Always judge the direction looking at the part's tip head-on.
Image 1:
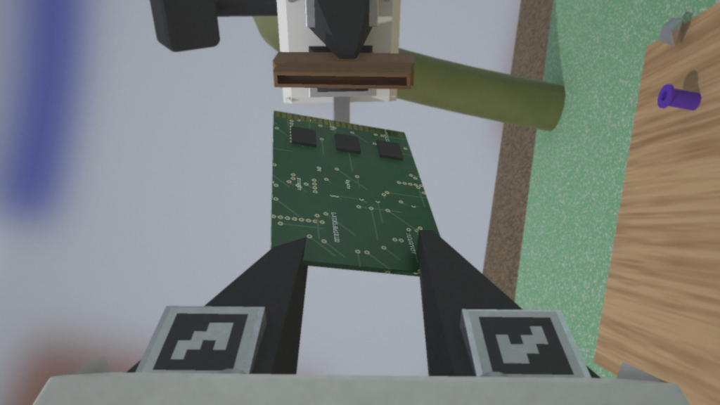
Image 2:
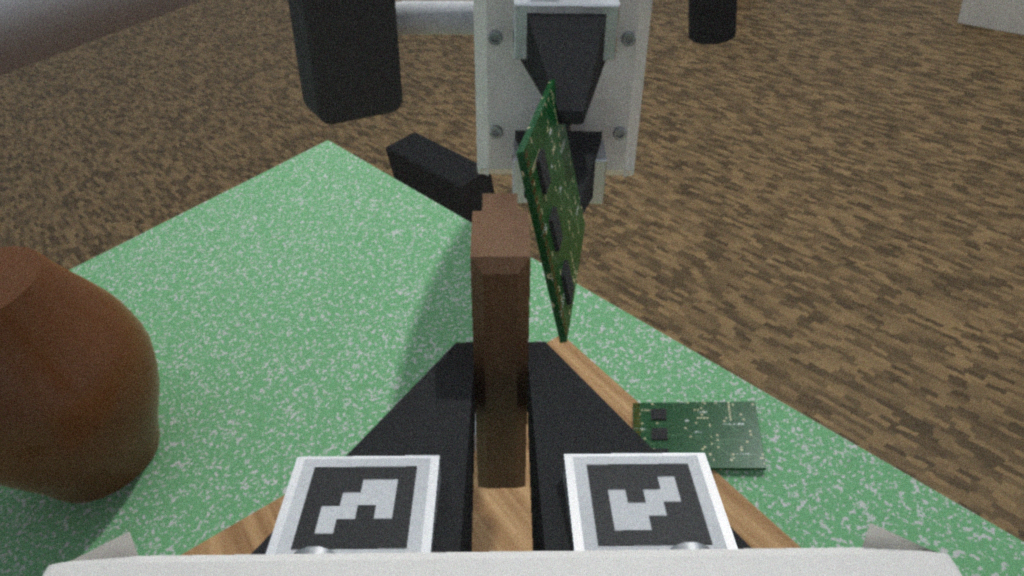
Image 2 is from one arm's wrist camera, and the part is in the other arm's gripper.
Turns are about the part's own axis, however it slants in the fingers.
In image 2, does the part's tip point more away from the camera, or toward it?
Toward
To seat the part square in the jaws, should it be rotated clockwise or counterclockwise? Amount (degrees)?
14 degrees clockwise
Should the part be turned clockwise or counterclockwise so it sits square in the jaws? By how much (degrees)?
14 degrees clockwise
